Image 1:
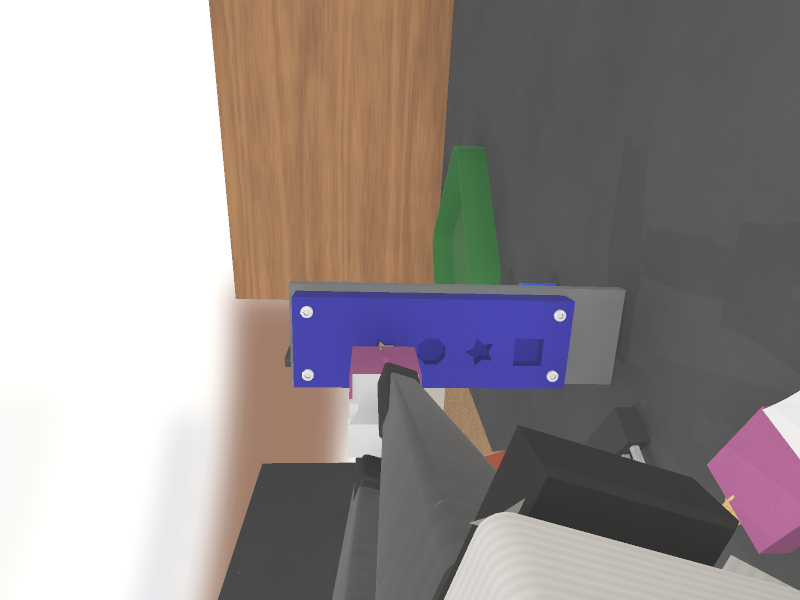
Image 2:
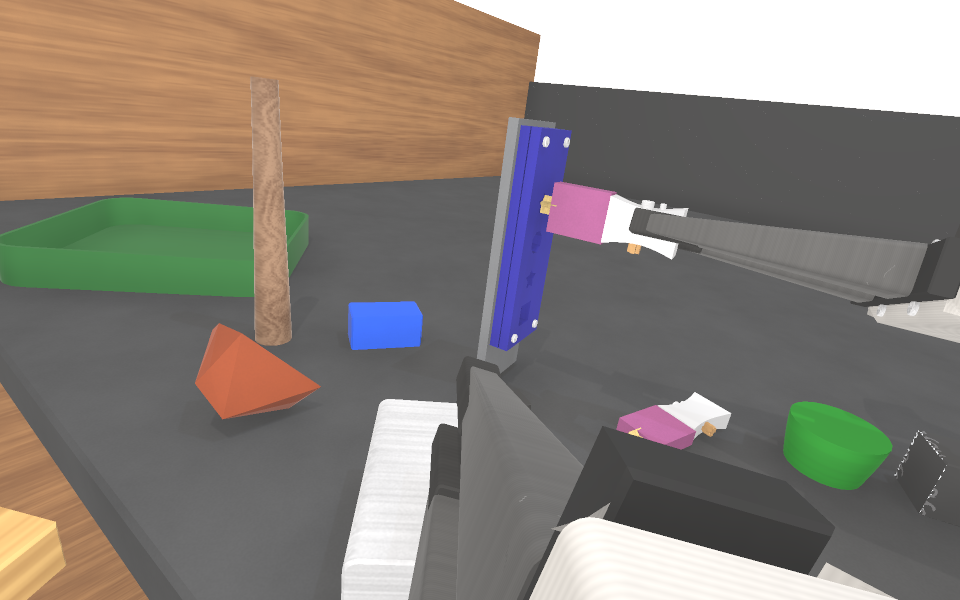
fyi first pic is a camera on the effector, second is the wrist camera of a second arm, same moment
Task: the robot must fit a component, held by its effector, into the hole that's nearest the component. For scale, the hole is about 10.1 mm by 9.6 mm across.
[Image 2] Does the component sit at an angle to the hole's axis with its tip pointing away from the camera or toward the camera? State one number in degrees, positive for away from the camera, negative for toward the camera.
0.0
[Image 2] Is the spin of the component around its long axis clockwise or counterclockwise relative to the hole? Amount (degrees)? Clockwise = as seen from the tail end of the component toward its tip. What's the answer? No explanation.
0.0°
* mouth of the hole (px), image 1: (382, 351)
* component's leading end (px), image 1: (383, 351)
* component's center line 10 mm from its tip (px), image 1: (383, 361)
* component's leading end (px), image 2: (543, 204)
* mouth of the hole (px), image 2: (543, 203)
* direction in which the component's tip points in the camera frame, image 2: [-0.85, -0.28, 0.44]
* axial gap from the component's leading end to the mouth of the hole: 0 mm
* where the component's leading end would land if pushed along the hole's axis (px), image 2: (542, 204)
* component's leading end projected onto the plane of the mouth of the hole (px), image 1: (383, 351)
